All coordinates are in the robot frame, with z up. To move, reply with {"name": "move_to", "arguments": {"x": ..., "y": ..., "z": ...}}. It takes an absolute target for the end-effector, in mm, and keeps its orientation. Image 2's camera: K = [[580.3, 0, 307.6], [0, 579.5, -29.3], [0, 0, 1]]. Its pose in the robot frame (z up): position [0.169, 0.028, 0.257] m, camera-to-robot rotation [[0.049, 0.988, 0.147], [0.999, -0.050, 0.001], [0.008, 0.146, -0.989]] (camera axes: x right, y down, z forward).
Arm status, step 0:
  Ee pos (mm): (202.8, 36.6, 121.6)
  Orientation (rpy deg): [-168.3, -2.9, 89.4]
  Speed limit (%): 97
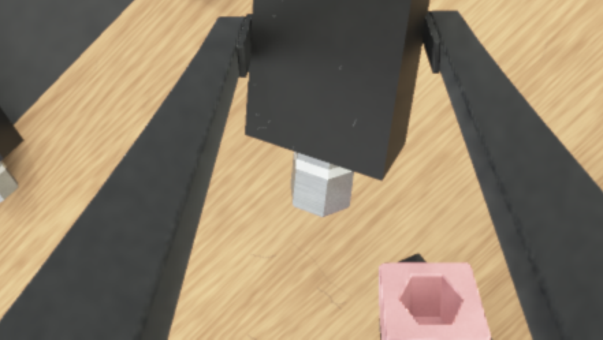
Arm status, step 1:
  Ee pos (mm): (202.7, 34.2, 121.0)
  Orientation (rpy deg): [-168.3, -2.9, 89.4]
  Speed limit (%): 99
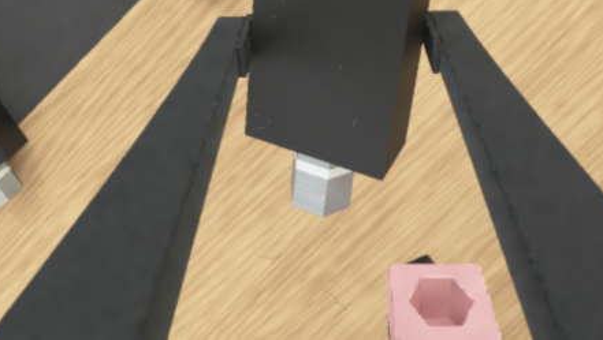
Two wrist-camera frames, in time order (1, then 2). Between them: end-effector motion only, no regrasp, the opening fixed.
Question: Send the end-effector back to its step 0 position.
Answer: {"name": "move_to", "arguments": {"x": 202.8, "y": 36.6, "z": 121.6}}
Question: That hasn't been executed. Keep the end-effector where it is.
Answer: {"name": "move_to", "arguments": {"x": 202.7, "y": 34.2, "z": 121.0}}
